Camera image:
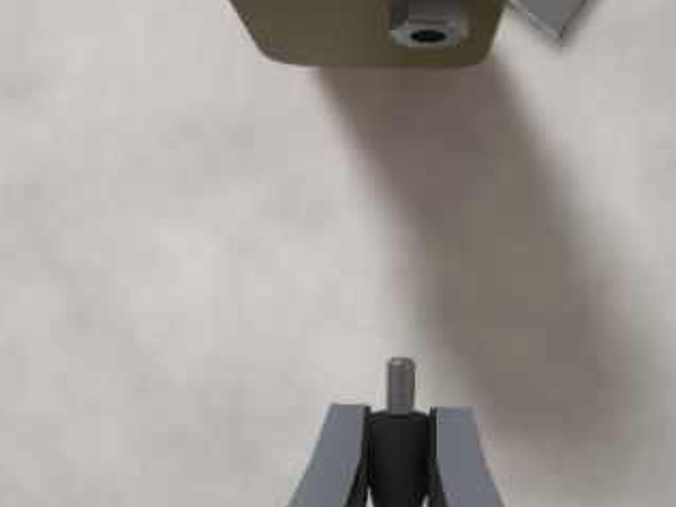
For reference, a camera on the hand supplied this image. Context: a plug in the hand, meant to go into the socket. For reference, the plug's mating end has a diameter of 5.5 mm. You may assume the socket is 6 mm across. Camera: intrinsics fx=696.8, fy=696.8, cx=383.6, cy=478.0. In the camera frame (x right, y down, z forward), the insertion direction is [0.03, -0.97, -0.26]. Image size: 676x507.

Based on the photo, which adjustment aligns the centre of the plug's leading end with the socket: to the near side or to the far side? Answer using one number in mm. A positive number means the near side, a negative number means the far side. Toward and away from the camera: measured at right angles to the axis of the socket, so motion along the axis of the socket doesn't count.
2

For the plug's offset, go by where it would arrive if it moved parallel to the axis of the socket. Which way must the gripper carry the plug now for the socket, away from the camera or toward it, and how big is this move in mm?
Toward the camera, 2 mm.
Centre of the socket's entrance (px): (427, 36)
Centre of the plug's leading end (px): (401, 358)
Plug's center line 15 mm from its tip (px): (399, 436)
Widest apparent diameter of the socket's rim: 36 px
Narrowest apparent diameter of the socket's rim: 13 px
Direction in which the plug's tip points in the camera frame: [0.01, -0.95, -0.31]
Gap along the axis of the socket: 53 mm
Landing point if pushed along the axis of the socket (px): (411, 39)
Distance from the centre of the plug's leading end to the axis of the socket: 3 mm
